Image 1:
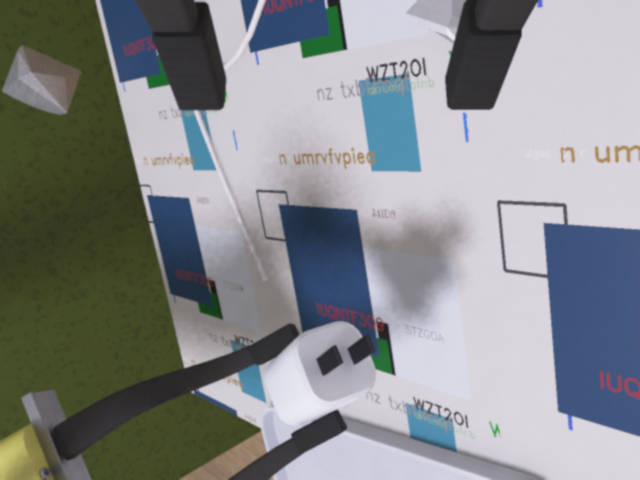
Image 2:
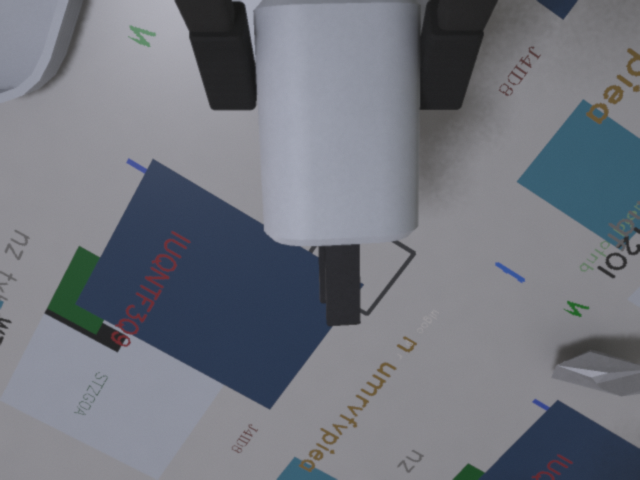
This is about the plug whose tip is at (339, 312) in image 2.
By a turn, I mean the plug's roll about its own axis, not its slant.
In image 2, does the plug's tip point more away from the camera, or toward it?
away
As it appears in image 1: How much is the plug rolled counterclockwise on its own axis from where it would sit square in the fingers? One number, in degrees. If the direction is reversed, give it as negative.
-6.9
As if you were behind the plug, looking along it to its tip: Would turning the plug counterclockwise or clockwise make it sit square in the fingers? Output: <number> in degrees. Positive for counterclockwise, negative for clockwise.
-6.9
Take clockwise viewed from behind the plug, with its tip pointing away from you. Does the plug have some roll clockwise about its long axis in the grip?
no
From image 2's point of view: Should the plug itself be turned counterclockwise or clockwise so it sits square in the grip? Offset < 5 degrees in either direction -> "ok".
clockwise
